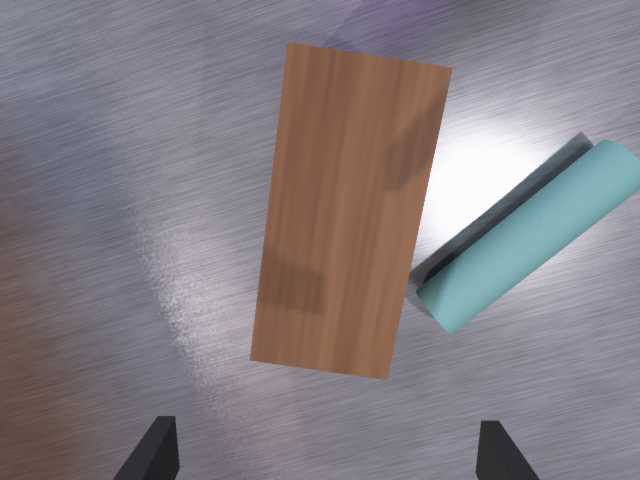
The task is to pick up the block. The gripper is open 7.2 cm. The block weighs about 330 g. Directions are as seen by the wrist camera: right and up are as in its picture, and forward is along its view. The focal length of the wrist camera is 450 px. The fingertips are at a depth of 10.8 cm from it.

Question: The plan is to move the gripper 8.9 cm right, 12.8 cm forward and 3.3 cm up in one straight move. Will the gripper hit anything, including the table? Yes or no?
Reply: Yes
